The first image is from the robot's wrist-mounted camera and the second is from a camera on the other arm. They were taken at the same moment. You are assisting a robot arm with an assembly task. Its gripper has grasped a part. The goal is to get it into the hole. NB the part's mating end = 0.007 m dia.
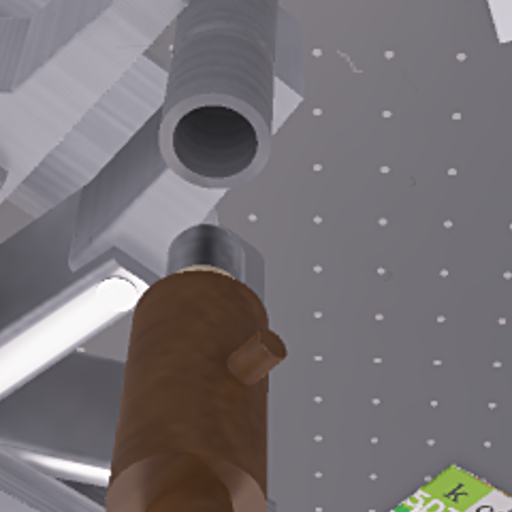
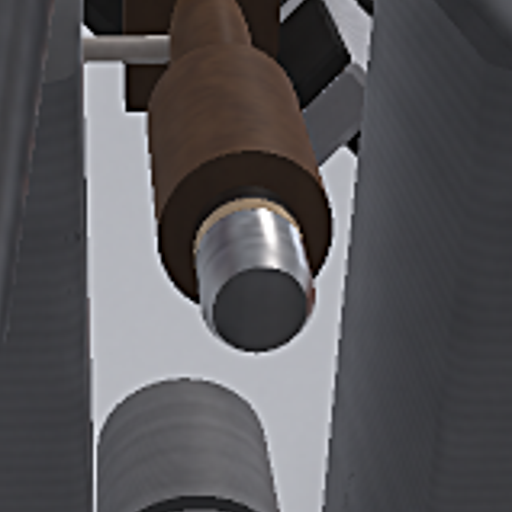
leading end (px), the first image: (206, 249)
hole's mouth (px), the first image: (215, 142)
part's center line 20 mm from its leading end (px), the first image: (195, 397)
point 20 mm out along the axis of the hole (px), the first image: (201, 277)
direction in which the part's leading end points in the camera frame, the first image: [-0.02, -0.65, 0.76]
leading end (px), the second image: (259, 310)
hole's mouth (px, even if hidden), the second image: (181, 451)
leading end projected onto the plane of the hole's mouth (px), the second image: (269, 354)
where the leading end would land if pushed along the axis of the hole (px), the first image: (210, 216)

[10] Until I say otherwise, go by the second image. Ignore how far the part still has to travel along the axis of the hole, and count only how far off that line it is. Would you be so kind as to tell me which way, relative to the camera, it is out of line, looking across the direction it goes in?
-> Toward the camera

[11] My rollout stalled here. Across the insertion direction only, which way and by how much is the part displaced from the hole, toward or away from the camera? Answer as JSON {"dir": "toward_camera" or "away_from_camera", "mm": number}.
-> {"dir": "toward_camera", "mm": 6}

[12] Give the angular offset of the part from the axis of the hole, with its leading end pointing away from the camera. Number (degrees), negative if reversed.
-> -1
